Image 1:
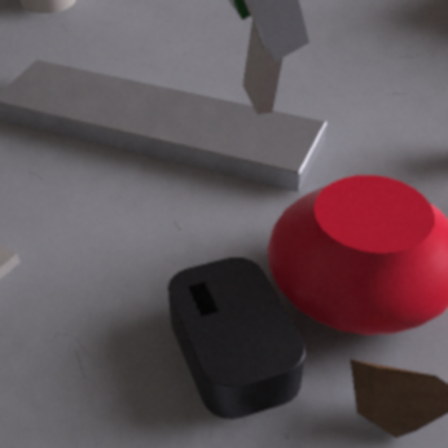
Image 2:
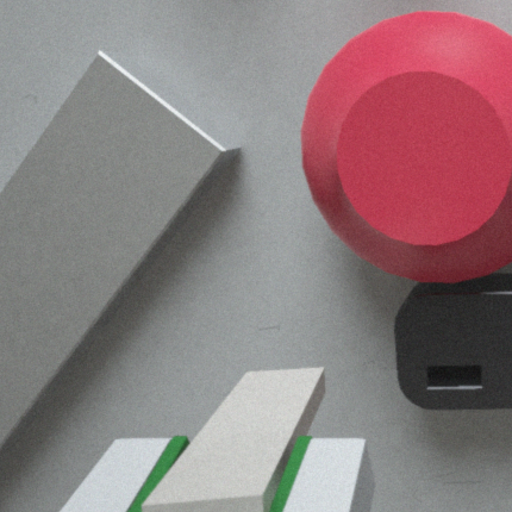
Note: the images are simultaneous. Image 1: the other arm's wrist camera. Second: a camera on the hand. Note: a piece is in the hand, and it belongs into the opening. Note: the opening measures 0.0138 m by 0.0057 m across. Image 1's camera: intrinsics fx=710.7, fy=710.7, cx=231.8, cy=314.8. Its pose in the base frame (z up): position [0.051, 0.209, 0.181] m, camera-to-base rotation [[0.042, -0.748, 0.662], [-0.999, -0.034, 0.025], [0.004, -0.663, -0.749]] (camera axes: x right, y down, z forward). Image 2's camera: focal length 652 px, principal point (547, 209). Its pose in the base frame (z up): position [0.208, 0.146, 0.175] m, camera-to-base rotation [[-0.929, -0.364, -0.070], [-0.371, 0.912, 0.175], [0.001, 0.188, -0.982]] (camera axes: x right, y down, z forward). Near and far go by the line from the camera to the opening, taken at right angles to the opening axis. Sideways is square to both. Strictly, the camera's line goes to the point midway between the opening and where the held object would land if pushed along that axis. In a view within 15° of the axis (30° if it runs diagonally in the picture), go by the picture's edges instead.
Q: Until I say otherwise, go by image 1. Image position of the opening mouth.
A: (202, 298)
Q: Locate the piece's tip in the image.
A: (257, 98)
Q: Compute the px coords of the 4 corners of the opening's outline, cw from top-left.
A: (187, 285), (204, 281), (218, 311), (201, 315)
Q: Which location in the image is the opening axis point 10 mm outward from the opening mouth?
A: (201, 275)
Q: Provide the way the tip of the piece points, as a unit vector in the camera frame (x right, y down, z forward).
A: [-0.11, 0.56, 0.82]
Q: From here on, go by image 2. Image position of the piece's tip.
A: (286, 382)
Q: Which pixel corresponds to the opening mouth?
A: (454, 377)
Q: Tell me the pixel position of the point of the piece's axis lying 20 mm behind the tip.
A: (253, 437)
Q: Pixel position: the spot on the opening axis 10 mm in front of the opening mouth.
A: (448, 395)
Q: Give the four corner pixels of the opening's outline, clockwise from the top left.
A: (426, 367), (480, 366), (481, 386), (428, 387)
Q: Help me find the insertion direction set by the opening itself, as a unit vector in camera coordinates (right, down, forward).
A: [0.00, -0.19, 0.98]
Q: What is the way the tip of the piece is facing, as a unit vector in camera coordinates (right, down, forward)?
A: [-0.16, -0.13, 0.98]
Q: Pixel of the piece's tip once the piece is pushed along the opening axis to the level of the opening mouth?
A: (370, 286)
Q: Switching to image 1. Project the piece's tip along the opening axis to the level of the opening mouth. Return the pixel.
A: (252, 239)
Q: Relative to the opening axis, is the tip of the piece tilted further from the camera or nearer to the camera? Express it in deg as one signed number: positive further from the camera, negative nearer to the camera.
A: +7
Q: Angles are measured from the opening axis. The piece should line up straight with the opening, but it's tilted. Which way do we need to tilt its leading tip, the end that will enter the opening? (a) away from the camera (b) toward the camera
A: b
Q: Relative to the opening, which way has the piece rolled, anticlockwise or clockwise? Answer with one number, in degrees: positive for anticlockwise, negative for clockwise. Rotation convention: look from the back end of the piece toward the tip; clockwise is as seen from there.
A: -1
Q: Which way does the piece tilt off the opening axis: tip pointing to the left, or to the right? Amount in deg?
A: 6° left
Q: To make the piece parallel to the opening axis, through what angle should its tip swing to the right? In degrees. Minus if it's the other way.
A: +6
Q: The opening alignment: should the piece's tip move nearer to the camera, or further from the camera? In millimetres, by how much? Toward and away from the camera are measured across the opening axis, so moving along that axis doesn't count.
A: 27.4 mm nearer
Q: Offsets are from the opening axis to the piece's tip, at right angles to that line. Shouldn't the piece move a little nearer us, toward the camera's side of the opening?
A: Yes
